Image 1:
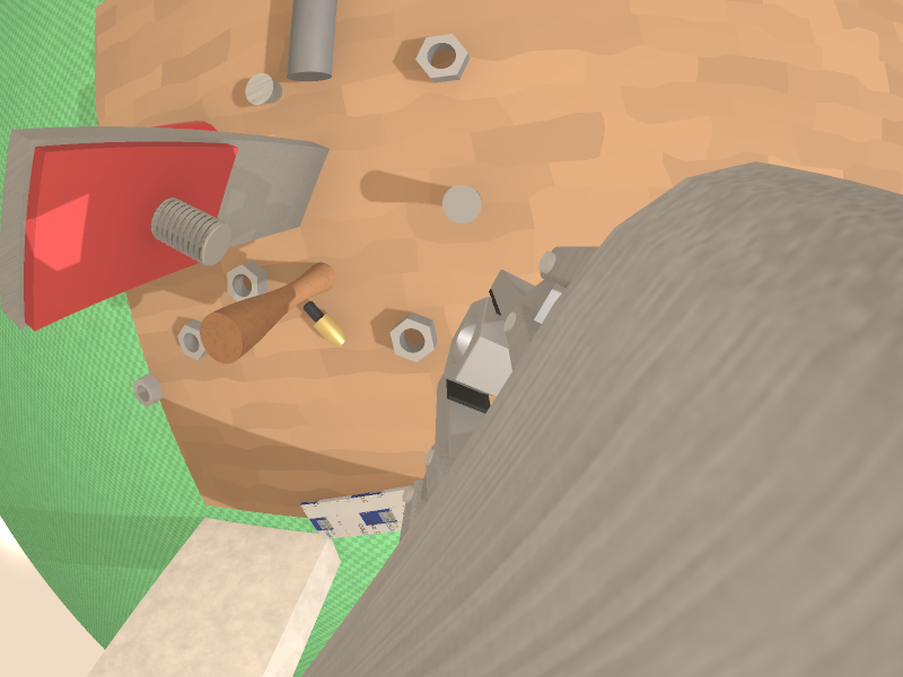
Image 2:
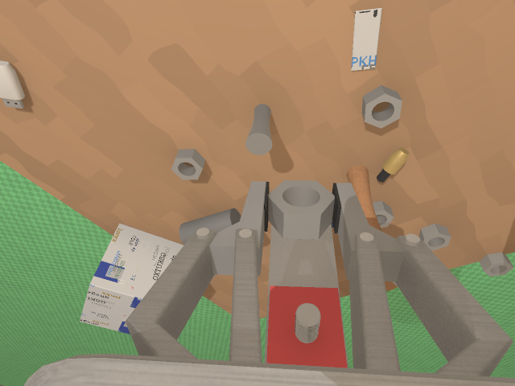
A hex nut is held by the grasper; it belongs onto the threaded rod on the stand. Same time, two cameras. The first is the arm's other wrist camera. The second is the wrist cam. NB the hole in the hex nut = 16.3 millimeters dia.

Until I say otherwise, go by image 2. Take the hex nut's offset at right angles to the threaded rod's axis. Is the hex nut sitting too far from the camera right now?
Yes

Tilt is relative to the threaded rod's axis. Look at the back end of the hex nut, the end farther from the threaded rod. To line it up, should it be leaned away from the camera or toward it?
Toward it

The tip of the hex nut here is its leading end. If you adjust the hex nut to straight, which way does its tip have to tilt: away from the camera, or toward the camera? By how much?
Away from the camera, 10 degrees

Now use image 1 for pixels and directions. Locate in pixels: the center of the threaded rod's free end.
(218,245)

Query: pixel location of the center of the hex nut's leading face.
(464,338)

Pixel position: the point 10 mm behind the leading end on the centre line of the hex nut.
(493,351)

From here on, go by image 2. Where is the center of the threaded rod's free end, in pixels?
(308,314)

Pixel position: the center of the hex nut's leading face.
(299,220)

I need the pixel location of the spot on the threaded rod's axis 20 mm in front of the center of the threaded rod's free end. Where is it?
(309,298)

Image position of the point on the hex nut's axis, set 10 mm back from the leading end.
(300,202)

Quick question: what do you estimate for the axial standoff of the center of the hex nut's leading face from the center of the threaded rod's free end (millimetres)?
85.1

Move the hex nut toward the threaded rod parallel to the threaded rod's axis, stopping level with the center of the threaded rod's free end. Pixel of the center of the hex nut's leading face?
(295,309)

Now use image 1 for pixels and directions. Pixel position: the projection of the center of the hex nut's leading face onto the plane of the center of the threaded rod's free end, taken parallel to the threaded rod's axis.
(228,222)

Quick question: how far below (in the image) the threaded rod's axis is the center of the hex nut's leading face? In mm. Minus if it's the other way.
-8.2

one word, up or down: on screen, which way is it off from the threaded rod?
up
